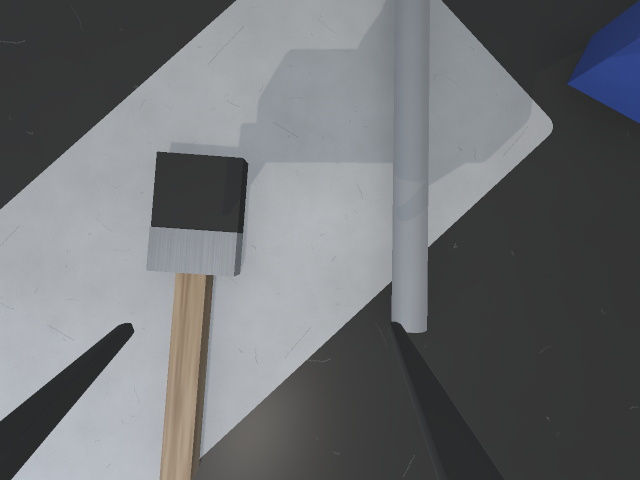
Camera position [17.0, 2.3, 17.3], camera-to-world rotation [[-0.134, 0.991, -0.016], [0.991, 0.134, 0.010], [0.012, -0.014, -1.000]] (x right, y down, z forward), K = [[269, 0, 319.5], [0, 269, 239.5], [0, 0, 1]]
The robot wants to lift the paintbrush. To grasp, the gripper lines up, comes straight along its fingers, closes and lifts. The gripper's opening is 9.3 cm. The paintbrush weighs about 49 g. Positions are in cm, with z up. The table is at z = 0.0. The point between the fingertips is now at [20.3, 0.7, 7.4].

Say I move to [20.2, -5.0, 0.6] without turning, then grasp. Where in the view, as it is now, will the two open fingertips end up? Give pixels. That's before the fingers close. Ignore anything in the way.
[116, 279] and [268, 279]

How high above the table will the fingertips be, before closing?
0.6 cm

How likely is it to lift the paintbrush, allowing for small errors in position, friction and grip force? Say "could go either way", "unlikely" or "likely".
likely

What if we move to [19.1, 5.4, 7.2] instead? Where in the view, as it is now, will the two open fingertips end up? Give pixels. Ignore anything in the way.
[266, 309] and [513, 308]

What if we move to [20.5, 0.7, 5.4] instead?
[163, 317] and [376, 316]
